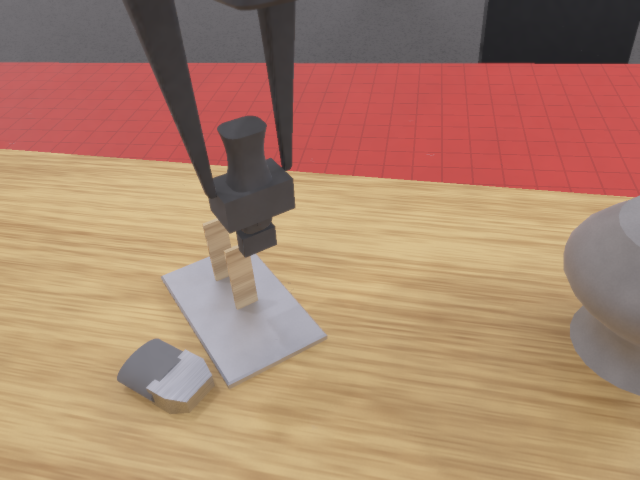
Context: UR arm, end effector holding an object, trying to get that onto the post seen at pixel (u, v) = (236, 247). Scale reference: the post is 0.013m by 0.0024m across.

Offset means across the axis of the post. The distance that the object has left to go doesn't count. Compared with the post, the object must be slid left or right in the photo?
Left
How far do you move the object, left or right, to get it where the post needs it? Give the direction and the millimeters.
11.0 mm left
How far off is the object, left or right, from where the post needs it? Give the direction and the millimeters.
11.0 mm right
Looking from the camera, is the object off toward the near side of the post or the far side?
Near side
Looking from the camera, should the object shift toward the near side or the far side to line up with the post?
Far side
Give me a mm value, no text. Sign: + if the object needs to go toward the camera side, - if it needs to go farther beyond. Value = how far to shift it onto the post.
-7.9
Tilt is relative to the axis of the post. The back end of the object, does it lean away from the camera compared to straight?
No
